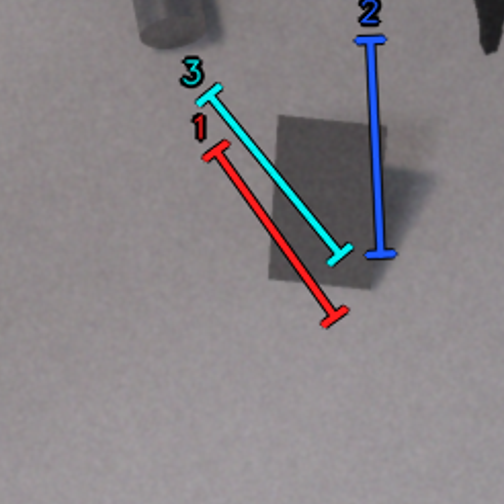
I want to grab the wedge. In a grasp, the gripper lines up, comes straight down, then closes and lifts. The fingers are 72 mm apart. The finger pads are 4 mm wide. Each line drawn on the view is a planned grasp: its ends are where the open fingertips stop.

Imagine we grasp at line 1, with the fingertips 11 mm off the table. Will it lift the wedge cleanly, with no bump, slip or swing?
No.
